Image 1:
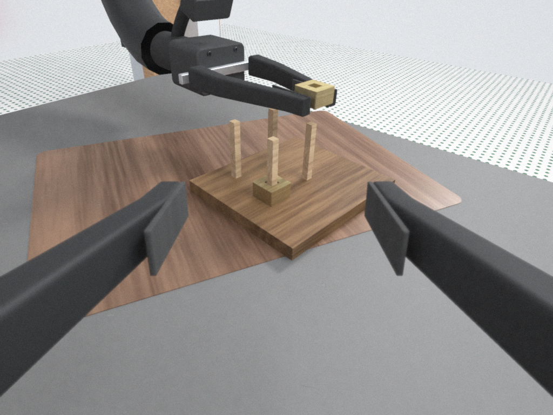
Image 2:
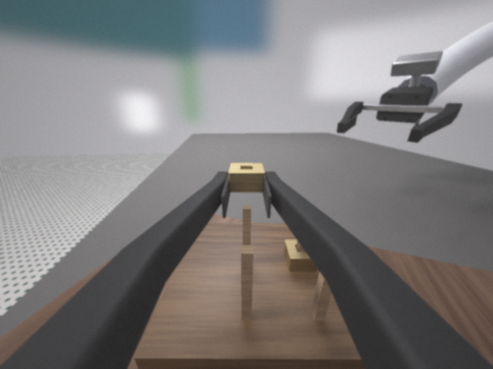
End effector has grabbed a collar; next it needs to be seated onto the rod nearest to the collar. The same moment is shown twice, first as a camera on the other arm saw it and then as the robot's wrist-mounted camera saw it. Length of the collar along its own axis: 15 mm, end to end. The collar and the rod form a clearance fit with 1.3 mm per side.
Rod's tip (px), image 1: x=311, y=123
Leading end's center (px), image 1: x=313, y=102
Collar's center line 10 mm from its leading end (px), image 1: x=314, y=91
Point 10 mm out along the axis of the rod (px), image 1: x=312, y=112
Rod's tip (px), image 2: x=247, y=207
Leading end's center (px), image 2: x=246, y=186
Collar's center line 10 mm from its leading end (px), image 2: x=246, y=173
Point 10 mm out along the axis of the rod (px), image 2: x=247, y=195
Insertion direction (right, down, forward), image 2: [-0.01, 0.93, 0.38]
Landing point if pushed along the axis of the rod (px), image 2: x=246, y=207
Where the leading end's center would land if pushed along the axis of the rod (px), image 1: x=311, y=123
